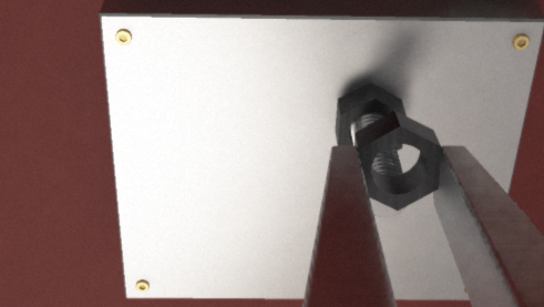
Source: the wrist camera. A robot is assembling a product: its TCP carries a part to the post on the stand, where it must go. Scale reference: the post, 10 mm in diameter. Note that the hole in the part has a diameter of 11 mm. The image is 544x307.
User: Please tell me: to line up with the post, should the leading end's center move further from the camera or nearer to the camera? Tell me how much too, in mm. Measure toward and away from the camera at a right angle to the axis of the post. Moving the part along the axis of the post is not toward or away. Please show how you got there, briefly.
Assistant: Leading end at [393, 151], post at [386, 200]
Gap along the axis ≈ 2.7 mm
Pushed straight on, it lands at [391, 144]
Its miss has a component of 53.2 px nearer to the camera
Scale that way ≈ 3.88 px/mm
Offset = 53.2 / 3.88 = 13.7 mm
=> further, 13.7 mm

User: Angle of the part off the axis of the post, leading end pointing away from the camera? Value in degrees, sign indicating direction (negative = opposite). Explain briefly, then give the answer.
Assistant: If it were straight, the part would be seen about 33° from end-on
It's seen about 26° from end-on
Its rear end leans 33 - 26 = 7° nearer to the camera, so its leading end points further from the camera
=> +7

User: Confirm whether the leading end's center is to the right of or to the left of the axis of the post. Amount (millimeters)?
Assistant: right, 3.6 mm
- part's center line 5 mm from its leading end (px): [396, 162]
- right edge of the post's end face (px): [408, 195]
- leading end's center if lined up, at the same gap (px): [388, 207]
